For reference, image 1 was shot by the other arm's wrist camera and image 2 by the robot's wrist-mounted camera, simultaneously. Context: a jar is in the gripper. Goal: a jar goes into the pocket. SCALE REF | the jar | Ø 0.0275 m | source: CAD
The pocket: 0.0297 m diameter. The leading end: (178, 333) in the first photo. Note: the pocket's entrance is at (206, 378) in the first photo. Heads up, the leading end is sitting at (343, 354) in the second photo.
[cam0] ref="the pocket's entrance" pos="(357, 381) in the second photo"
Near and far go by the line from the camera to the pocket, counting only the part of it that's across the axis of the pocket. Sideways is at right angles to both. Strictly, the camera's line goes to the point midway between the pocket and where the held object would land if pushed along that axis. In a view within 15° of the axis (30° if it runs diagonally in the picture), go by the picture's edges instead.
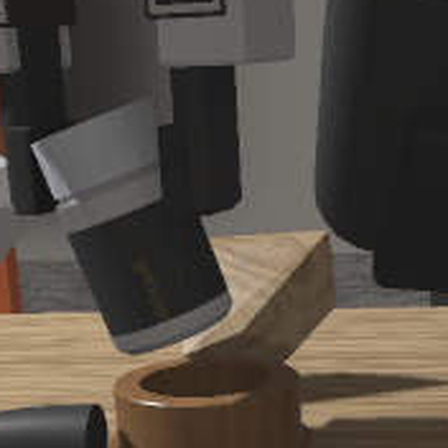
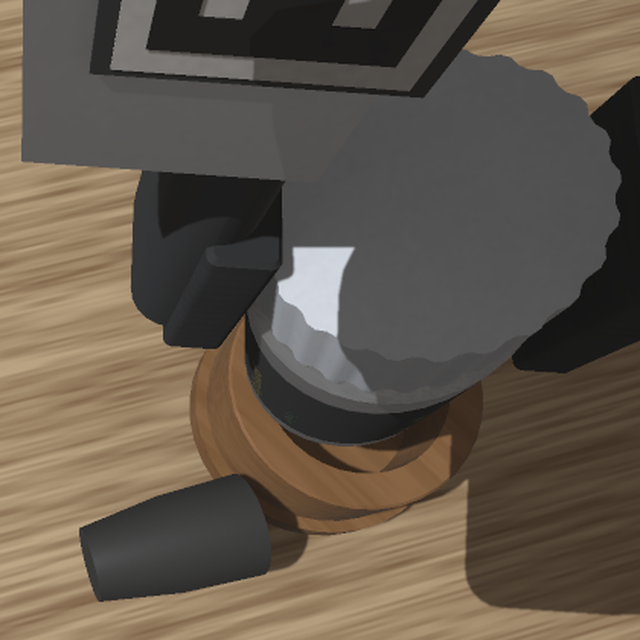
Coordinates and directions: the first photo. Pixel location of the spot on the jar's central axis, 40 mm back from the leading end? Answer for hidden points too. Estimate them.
(104, 156)
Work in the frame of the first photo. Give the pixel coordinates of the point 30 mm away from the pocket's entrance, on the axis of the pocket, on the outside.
(198, 240)
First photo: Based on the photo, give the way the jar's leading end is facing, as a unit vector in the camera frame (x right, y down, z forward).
[0.36, 0.88, 0.30]
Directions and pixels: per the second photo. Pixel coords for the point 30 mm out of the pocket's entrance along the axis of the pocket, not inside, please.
(479, 298)
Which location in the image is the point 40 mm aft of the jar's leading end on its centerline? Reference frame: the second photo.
(405, 241)
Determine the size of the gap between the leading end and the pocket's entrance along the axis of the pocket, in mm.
9.7 mm
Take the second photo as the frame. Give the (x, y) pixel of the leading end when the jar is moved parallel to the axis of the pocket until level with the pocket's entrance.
(315, 376)
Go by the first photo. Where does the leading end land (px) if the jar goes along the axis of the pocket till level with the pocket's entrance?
(181, 376)
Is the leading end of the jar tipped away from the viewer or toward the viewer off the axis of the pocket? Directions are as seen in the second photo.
away
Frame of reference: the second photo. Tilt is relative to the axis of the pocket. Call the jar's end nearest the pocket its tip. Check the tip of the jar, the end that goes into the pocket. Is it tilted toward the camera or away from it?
Away from it
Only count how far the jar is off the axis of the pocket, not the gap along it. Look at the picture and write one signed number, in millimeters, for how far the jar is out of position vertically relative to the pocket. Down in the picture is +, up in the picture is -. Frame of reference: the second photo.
-4.5 mm
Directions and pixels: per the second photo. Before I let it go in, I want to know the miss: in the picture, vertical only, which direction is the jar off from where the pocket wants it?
Up
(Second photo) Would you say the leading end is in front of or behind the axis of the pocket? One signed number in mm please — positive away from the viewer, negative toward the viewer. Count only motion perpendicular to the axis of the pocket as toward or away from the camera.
-4.9
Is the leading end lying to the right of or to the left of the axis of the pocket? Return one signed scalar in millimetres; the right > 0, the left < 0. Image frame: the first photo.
-5.5
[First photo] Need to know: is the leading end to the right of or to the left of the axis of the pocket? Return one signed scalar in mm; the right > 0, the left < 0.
-5.5
